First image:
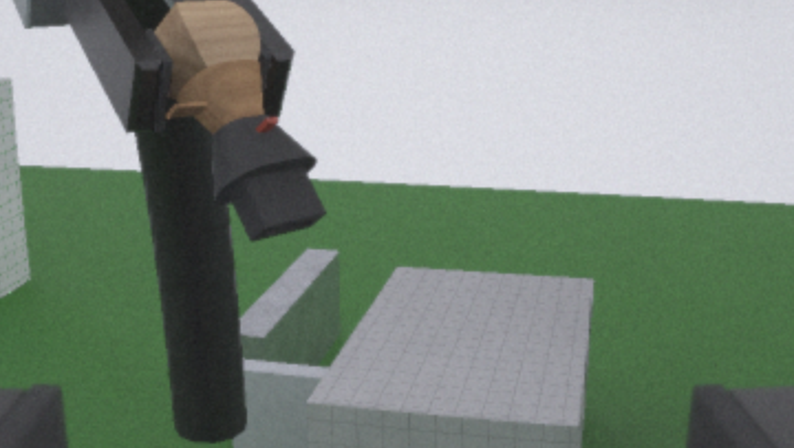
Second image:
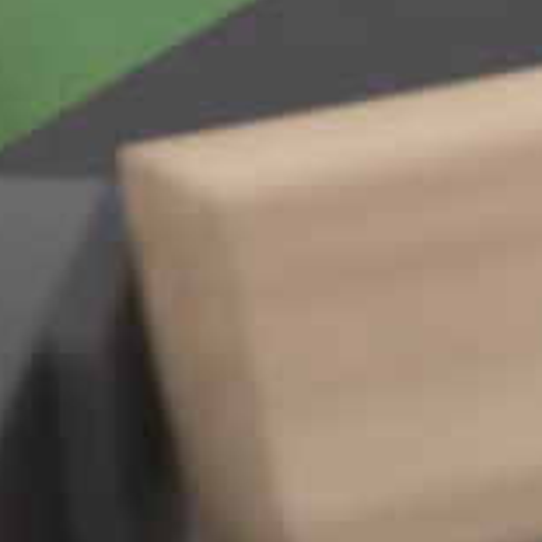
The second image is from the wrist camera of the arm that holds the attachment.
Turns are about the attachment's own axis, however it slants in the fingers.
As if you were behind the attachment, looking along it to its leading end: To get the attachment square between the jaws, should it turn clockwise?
yes

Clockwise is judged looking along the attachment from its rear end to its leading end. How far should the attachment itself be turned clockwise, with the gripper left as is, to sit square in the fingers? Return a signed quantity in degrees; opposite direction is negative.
12
